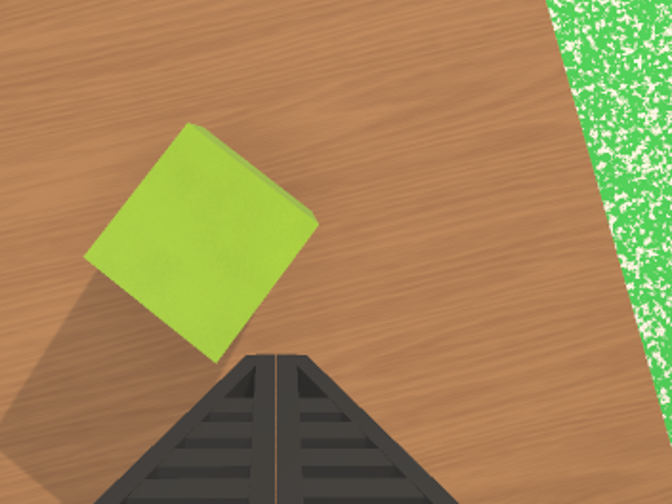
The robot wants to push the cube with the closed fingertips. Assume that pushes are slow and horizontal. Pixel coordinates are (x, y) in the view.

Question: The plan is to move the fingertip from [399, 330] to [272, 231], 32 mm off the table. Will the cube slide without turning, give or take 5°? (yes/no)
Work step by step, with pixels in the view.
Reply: In the view, it goes mostly left.
The center of mass is at [208, 231].
The push's line passes above the center of mass.
Pushing left, above the center of mass, turns it counterclockwise.
Answer: no
